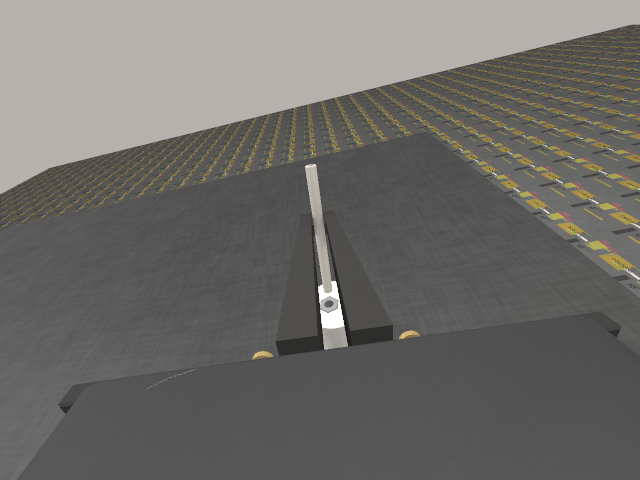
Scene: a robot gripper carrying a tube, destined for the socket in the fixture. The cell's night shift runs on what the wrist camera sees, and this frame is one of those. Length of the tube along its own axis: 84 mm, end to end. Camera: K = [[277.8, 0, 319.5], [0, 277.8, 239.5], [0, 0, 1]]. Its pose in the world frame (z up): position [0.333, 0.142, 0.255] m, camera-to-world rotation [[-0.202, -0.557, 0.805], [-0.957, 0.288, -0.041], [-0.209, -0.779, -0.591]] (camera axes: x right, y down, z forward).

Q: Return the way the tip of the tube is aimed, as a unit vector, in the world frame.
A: [-0.15, 0.12, -0.98]

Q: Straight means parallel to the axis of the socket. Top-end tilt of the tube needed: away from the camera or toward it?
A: The top end needs tilting 9° toward the camera.

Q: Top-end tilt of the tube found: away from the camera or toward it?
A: The top end is tilted 9° away from the camera.
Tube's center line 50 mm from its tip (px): (318, 223)
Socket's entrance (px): (328, 303)
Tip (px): (328, 290)

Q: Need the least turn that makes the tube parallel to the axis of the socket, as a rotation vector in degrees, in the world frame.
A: [-7, -9, 0]

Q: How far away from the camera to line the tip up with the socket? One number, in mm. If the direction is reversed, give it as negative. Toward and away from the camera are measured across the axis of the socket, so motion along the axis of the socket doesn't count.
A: -2

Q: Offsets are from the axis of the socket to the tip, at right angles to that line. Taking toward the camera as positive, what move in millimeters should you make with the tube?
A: 2 mm

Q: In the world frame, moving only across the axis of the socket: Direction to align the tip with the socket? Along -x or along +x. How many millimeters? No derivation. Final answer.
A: -x, 2 mm
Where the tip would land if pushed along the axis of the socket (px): (331, 300)
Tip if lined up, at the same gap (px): (325, 293)

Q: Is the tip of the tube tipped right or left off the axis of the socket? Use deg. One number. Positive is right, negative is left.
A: -7
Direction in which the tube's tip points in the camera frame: [0.13, 0.88, 0.45]
